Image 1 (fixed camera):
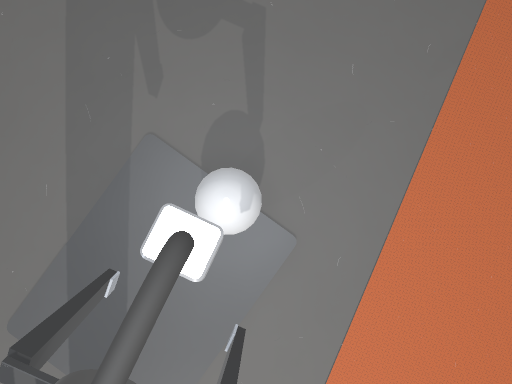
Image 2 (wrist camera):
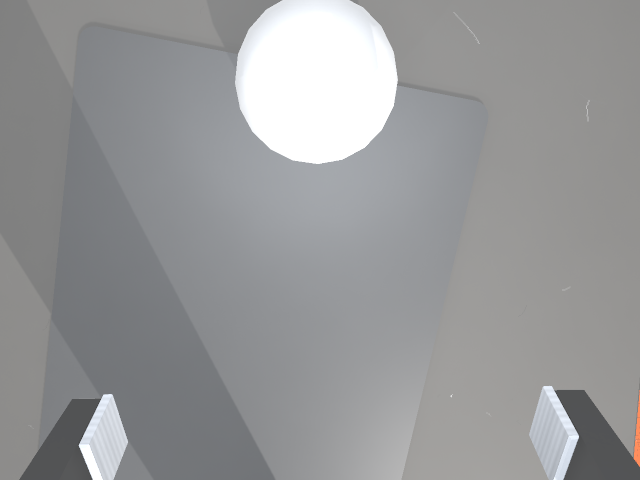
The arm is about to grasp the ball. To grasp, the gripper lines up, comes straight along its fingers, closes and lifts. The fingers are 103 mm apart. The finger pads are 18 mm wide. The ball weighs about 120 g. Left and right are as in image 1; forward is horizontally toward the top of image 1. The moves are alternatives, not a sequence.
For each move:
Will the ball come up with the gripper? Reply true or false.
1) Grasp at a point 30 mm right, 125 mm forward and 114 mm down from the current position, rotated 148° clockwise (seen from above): false
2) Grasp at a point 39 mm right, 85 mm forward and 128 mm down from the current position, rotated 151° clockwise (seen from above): true
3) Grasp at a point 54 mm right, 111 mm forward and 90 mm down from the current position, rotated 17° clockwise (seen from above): false
